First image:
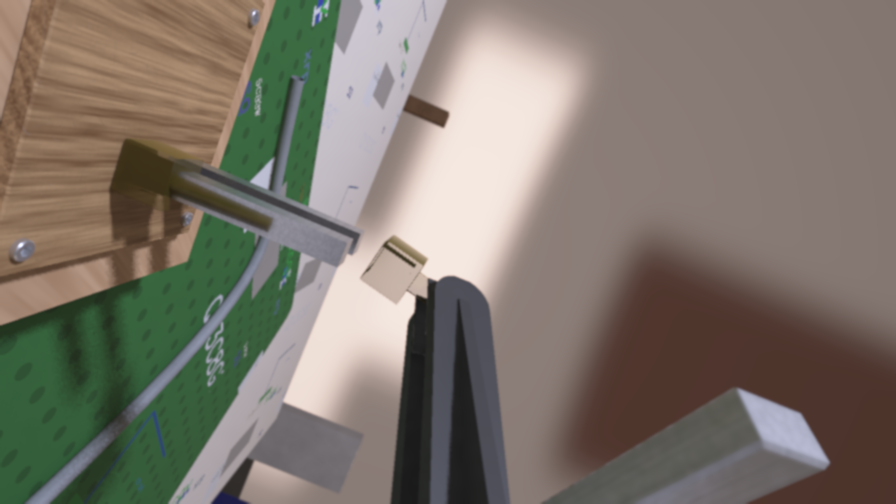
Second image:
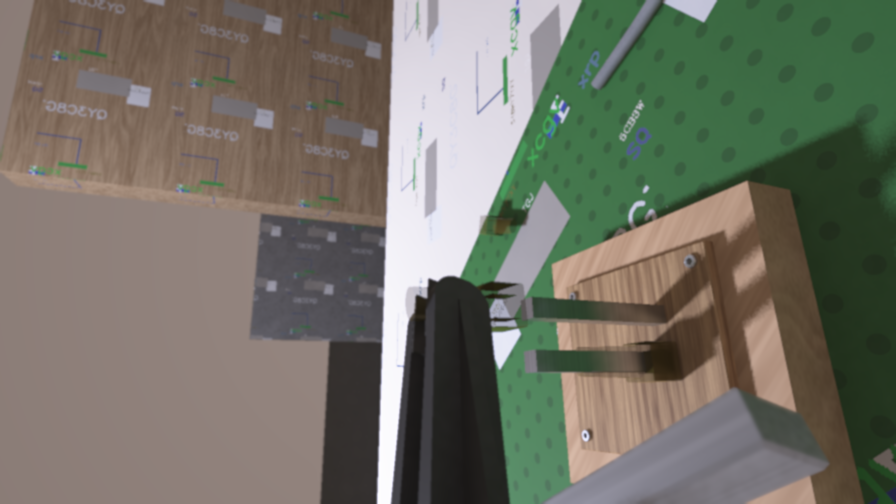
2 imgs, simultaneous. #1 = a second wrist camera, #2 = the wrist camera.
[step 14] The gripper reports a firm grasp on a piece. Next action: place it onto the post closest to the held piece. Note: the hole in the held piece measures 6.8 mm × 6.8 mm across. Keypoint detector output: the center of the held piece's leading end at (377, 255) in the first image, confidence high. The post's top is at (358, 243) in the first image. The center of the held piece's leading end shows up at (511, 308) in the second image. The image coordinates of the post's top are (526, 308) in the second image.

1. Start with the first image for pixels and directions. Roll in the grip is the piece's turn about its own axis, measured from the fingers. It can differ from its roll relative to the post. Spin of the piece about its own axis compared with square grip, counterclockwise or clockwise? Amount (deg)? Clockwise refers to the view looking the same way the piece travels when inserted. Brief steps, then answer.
Across its leading end, its midline runs from (364, 274) to (390, 236)
Square in the fingers, that would run from (368, 270) to (387, 240)
So it's rolled about 25° clockwise
Answer: clockwise, 25°
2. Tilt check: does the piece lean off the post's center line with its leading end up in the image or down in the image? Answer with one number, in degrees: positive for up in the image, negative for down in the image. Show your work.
Leading end at (377, 255)
10 mm back along its center line: (408, 277)
If it were straight, that would be at (412, 270)
The difference has a component of 8.0 px down in the image
At about 3.77 px/mm, that's 8.0 / 3.77 = 2.1 mm
Its tail end leans asin(2.1 / 10) = 12° that way, so its leading end points up in the image
Answer: +12
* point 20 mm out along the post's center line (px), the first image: (428, 272)
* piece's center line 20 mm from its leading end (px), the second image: (456, 305)
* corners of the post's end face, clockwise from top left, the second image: (520, 300), (531, 296), (533, 317), (521, 320)
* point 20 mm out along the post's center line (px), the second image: (466, 305)
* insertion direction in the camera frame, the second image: [0.92, 0.09, 0.38]
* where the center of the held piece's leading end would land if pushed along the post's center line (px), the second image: (528, 309)
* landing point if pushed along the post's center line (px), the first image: (356, 247)
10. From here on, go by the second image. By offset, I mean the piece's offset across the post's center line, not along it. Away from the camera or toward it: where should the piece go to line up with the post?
Away from it
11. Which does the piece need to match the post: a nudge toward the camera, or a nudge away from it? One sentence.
It needs a nudge away from the camera.
